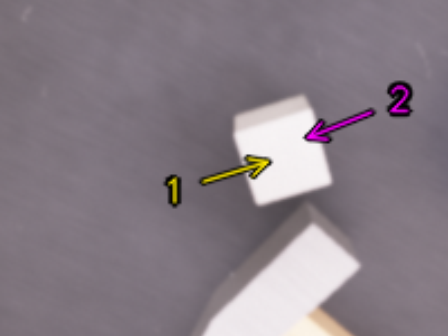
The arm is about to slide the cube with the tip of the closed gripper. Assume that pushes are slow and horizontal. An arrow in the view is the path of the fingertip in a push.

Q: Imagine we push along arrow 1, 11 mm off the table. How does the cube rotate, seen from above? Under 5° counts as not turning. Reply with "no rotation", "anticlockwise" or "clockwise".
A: anticlockwise
